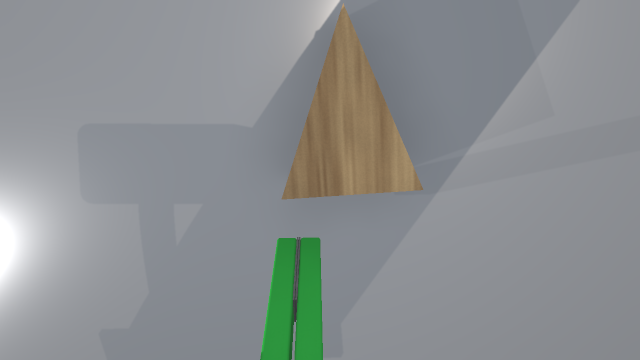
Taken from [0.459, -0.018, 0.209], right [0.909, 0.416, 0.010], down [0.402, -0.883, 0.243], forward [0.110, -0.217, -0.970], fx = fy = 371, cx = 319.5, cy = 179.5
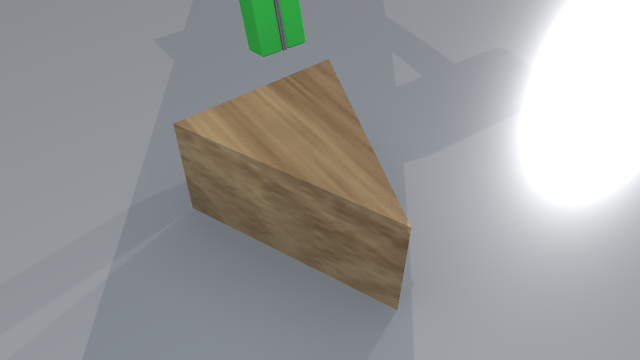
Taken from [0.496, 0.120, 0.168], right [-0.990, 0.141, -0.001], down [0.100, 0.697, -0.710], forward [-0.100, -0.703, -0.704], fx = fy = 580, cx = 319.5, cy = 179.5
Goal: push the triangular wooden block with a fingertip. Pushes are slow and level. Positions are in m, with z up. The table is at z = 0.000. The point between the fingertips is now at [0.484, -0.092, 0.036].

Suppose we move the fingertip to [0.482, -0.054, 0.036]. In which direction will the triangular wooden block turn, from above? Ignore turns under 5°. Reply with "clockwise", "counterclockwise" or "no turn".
no turn

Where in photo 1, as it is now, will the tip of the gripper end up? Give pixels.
[328, 178]

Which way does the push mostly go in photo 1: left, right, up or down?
up

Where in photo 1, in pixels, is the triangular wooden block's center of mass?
[345, 130]
